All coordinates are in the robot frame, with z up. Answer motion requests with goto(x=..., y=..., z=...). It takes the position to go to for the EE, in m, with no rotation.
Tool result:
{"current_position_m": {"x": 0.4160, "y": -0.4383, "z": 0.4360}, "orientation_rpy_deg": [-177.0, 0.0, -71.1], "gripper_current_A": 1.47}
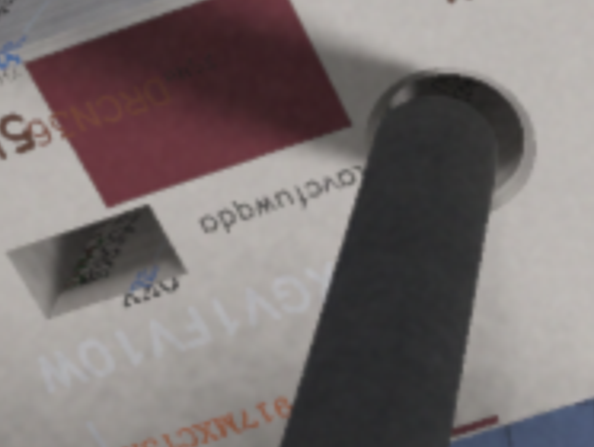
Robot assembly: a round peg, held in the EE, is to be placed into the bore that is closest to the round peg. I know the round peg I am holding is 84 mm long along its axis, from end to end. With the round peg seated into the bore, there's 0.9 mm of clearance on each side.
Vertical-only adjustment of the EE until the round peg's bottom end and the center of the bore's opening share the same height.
goto(x=0.4160, y=-0.4383, z=0.4327)
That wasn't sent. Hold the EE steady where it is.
goto(x=0.4160, y=-0.4383, z=0.4360)
